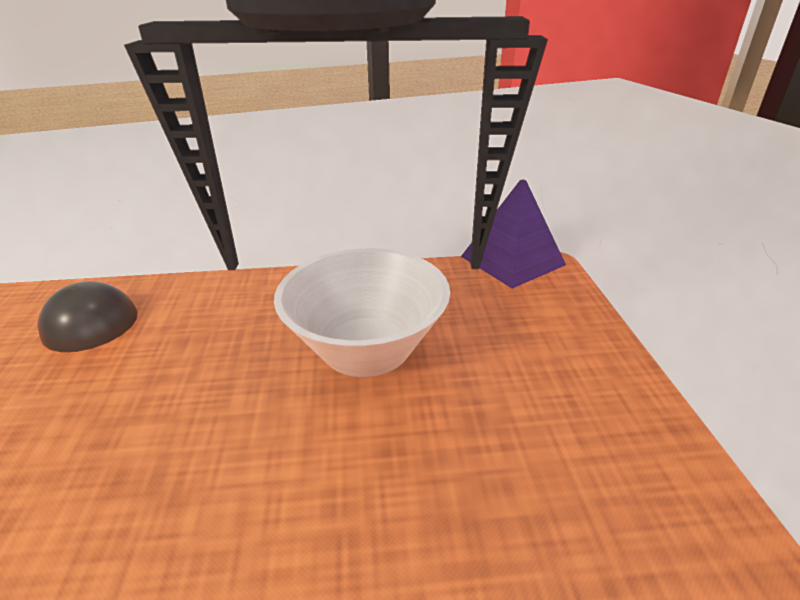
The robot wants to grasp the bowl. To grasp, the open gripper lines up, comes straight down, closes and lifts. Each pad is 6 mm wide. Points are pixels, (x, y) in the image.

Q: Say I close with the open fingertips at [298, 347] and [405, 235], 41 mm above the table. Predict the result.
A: The fingers miss it, and close on air.
